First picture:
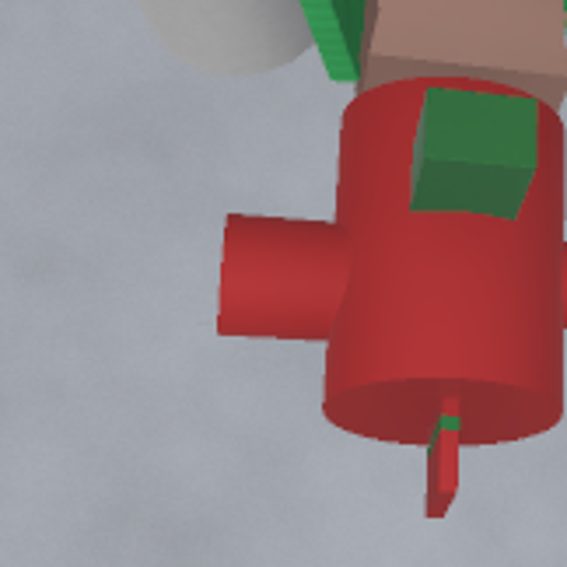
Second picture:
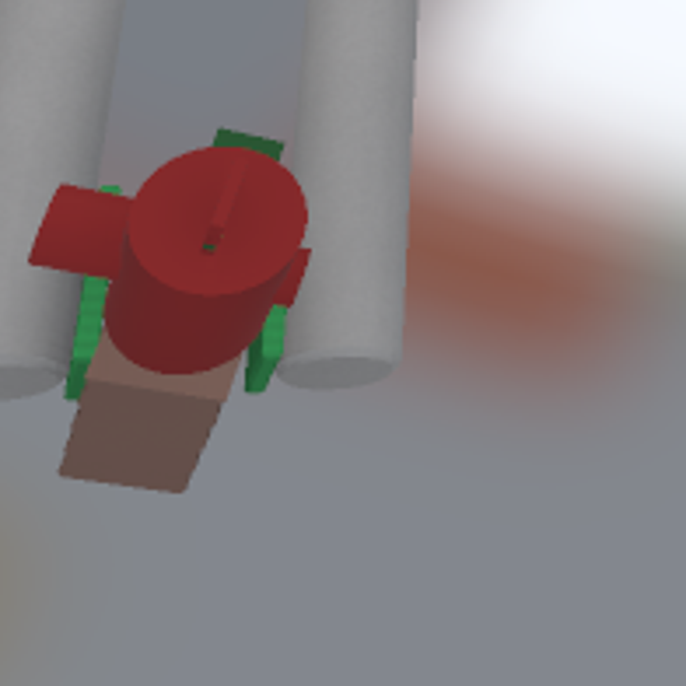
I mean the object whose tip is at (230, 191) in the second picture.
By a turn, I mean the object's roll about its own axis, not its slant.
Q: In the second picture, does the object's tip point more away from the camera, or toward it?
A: toward
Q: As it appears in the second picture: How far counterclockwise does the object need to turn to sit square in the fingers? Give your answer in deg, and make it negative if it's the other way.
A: 12
